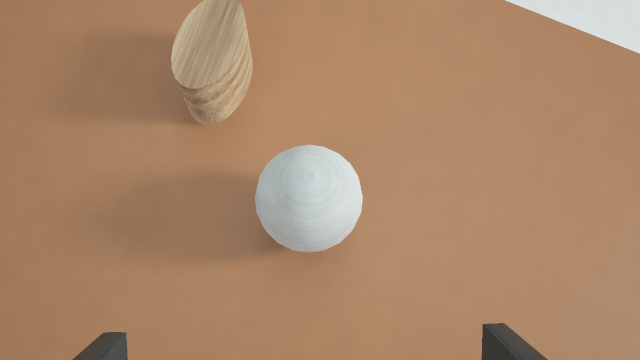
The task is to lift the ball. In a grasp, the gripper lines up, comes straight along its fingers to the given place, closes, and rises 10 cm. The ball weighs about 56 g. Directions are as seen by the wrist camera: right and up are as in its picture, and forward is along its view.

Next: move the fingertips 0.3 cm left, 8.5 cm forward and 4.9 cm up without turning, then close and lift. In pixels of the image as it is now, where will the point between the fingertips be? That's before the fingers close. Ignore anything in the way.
(305, 177)

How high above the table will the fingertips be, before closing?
5.3 cm

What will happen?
It slips out of the fingers as they lift.

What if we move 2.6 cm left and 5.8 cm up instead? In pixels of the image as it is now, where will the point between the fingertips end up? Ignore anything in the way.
(213, 142)
